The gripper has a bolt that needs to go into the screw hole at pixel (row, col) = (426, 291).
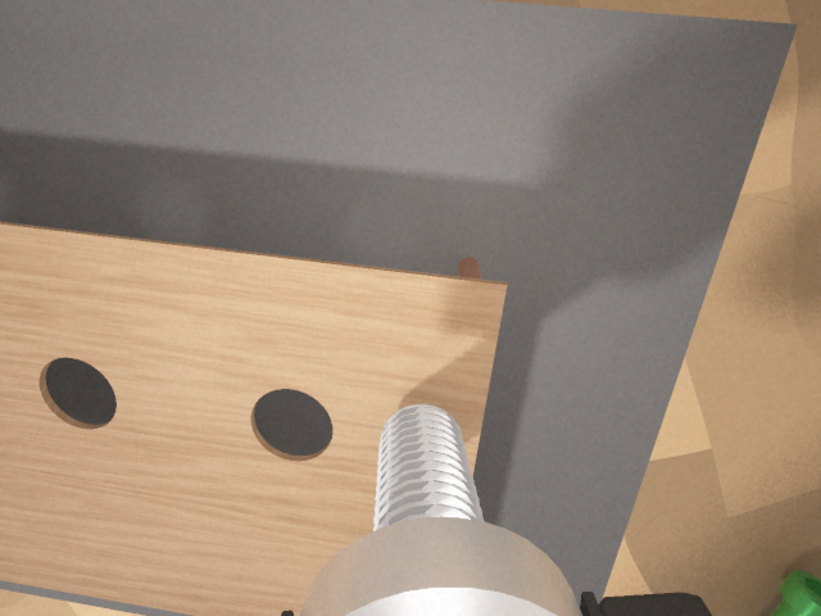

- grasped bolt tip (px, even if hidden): (420, 439)
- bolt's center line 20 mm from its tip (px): (426, 506)
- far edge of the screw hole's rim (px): (282, 458)
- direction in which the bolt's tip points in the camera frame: [0.00, -0.27, 0.96]
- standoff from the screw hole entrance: 0.40 cm
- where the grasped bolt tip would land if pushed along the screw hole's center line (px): (422, 427)
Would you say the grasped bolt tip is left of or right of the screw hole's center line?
right
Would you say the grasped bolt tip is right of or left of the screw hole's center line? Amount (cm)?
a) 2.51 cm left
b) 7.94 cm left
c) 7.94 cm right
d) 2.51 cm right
d
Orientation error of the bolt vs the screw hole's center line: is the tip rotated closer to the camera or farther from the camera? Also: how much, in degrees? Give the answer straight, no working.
7.5° farther
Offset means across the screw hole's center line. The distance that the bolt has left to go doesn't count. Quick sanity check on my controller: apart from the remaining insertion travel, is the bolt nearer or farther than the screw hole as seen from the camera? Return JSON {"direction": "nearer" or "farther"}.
{"direction": "nearer"}
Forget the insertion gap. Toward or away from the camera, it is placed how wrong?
Too much toward the camera
